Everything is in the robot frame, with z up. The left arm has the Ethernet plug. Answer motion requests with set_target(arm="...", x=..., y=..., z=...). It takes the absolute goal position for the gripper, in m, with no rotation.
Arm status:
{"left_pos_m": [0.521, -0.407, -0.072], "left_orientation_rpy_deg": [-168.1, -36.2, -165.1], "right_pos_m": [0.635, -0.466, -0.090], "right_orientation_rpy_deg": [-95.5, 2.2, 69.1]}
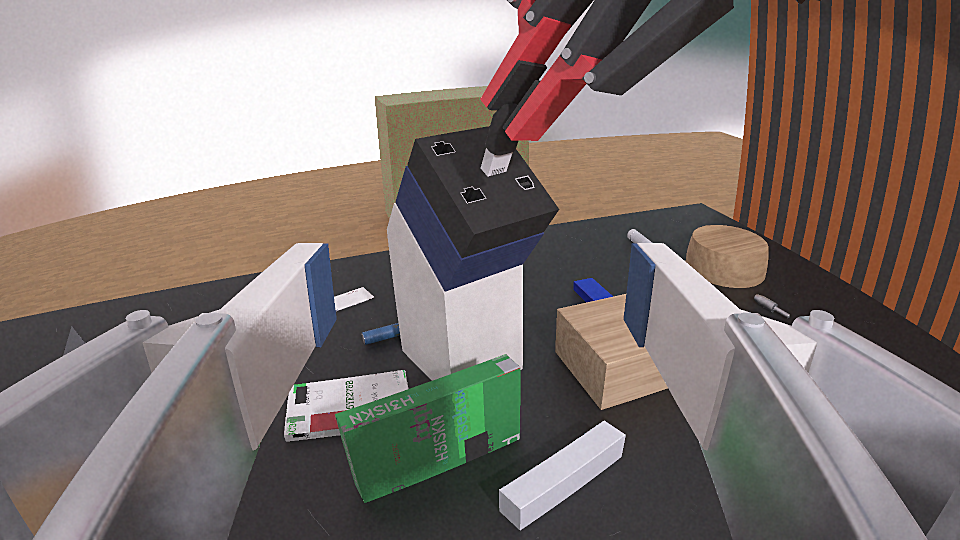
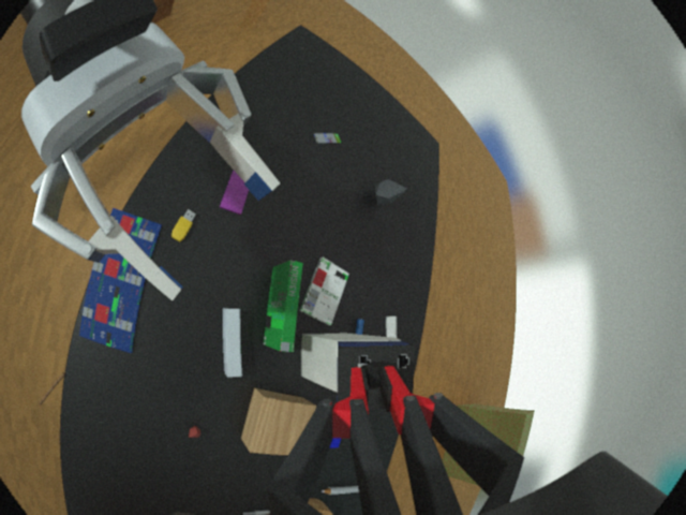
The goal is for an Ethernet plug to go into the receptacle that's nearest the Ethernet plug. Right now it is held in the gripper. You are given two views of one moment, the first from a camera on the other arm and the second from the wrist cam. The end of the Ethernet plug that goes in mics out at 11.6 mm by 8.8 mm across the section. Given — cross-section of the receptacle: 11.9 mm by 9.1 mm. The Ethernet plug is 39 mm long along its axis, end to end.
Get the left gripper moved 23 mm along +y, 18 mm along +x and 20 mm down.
set_target(arm="left", x=0.539, y=-0.384, z=-0.092)
